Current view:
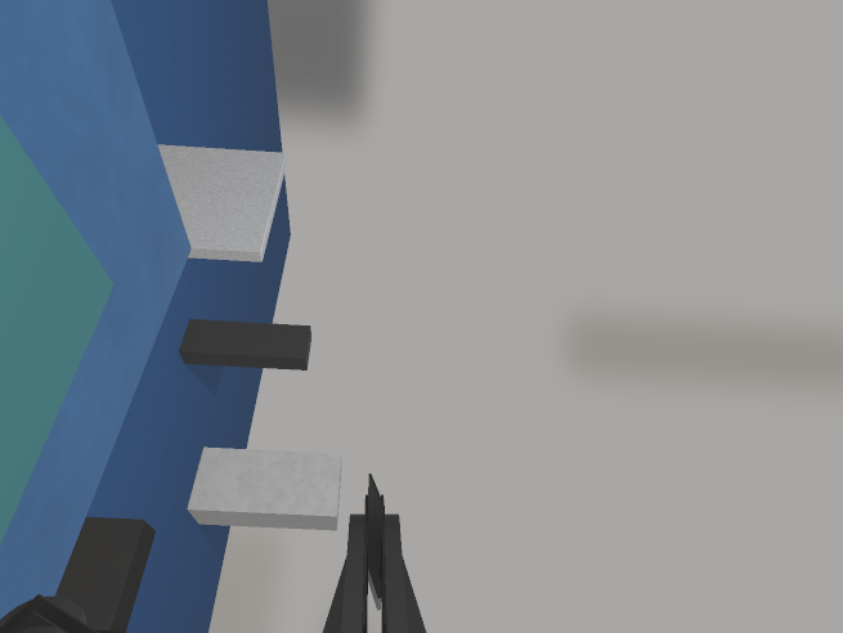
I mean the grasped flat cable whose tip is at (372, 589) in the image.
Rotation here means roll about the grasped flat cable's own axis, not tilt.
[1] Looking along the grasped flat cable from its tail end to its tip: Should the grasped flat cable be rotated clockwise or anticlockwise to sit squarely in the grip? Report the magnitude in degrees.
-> Clockwise, 17°

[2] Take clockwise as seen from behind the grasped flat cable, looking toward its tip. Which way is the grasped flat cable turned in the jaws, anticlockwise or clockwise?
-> Anticlockwise

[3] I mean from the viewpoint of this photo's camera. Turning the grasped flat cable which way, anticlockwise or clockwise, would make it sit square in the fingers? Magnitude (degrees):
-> Clockwise, 17°

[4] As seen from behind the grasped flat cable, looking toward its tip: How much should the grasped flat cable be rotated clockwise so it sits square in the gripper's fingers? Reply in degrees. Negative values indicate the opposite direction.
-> 17
